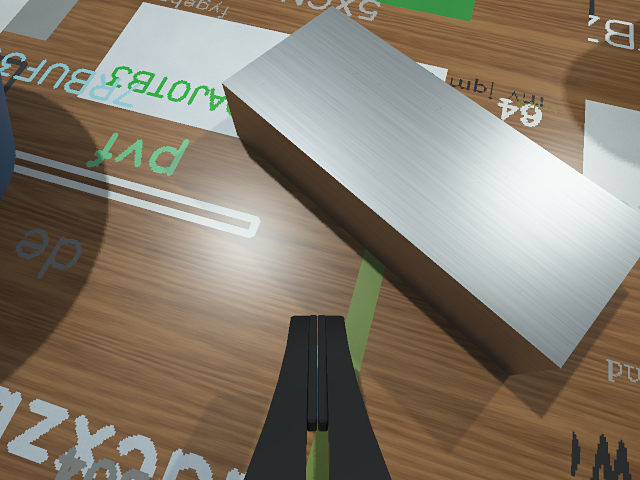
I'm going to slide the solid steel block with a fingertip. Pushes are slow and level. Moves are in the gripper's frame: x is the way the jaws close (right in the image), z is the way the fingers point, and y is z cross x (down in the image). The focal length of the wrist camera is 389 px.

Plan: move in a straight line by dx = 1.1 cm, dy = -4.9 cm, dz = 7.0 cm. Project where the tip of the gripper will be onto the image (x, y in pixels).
[345, 107]

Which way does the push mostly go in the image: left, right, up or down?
up

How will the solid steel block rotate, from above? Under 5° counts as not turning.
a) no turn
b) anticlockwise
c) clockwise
c
